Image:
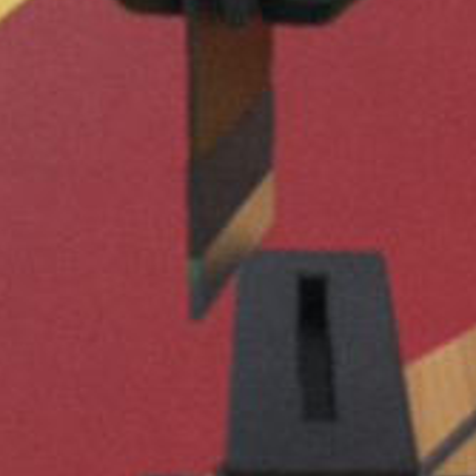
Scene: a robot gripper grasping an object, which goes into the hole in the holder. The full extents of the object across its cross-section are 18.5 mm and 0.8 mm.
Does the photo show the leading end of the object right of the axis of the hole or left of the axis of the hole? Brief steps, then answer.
Tip at [234, 265], hole at [315, 339]
Gap along the axis ≈ 5.8 mm
Pushed straight in, it lands at [235, 340]
Its miss has a component of 79.8 px left
Scale that way ≈ 14.49 px/mm
Offset = 79.8 / 14.49 = 5.5 mm
So: left
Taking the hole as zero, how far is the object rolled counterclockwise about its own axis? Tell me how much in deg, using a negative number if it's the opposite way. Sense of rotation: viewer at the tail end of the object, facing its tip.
-14
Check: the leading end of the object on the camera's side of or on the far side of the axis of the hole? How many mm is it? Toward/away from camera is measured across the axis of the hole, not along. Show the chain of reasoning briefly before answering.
Tip at [234, 265], hole at [315, 339]
Gap along the axis ≈ 5.8 mm
Pushed straight in, it lands at [235, 340]
Its miss has a component of 2.1 px towards the camera
Scale that way ≈ 7.26 px/mm
Offset = 2.1 / 7.26 = 0.3 mm
So: camera's side, 0.3 mm
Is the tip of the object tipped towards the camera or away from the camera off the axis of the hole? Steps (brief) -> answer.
Tip at [234, 265]
10 mm back along its center line: [234, 120]
If it were straight, that would be at [233, 124]
The difference has a component of 4.1 px away from the camera
At about 5.48 px/mm, that's 4.1 / 5.48 = 0.7 mm
Its tail end leans asin(0.7 / 10) = 4° that way, so its tip points towards the camera
So: towards
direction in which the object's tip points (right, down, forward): [-0.01, 0.93, 0.37]
